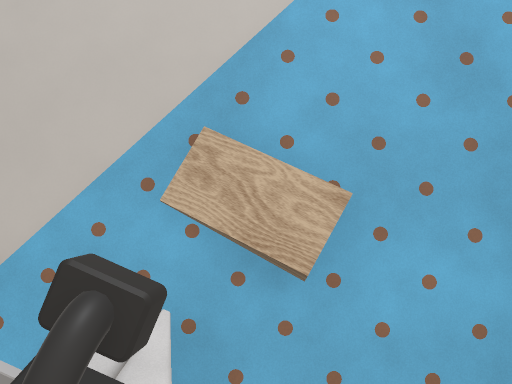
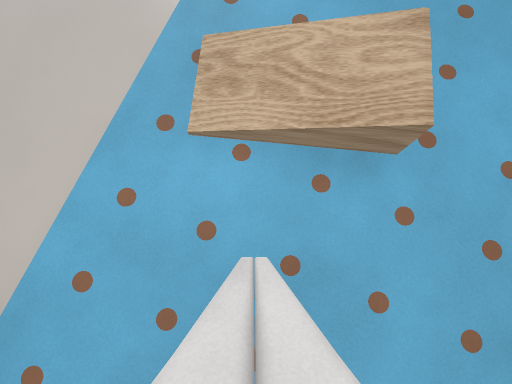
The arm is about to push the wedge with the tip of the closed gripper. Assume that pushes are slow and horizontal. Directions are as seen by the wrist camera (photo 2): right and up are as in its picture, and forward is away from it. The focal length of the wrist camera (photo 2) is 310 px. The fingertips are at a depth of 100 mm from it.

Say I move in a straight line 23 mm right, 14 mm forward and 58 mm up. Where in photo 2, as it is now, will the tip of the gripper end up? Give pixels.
(316, 109)

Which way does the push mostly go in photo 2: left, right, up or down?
up

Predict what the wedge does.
It slides along with almost no turn.

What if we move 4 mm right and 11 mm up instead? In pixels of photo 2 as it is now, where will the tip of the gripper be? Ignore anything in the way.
(266, 242)

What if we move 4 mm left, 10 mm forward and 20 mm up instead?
(244, 214)

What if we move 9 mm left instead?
(227, 277)
